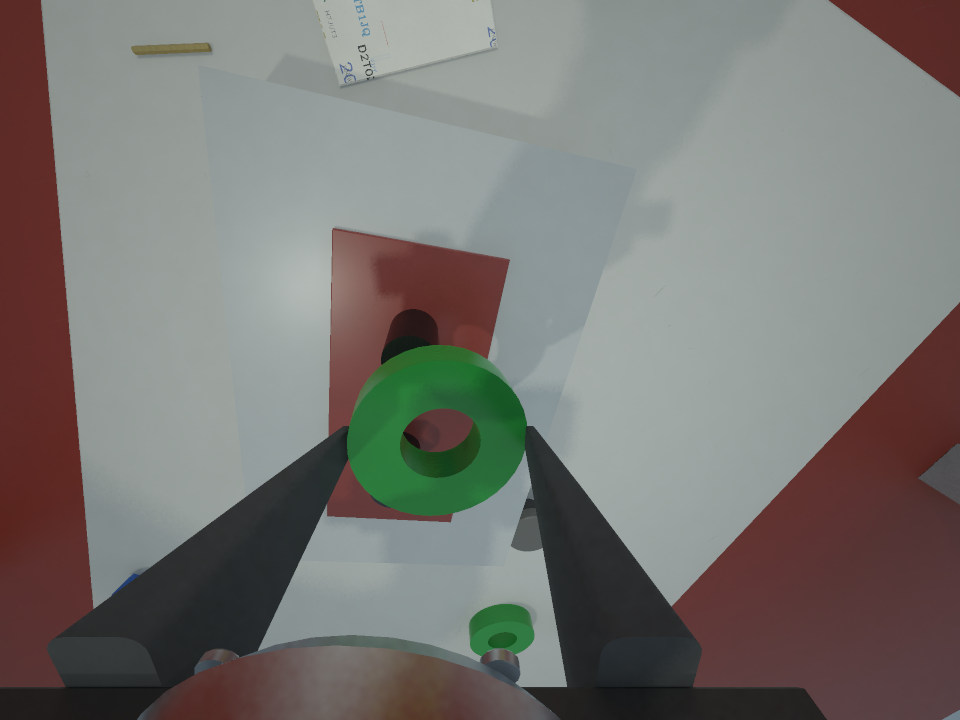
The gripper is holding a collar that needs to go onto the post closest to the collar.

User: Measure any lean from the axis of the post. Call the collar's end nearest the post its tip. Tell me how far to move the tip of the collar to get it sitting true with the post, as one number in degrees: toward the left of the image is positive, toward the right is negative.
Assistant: -4°

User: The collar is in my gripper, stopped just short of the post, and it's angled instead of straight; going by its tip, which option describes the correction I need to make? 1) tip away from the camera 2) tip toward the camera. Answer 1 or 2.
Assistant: 2

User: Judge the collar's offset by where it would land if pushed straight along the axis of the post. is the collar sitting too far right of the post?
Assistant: yes

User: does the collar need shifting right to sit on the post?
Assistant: no

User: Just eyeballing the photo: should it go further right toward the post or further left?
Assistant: It should go further left.

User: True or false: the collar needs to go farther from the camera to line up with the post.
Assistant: False

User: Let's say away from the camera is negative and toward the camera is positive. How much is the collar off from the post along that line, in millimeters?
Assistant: -20.2 mm

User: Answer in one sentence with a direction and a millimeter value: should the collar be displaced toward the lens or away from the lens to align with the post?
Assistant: It should be displaced 20.2 mm toward the lens.
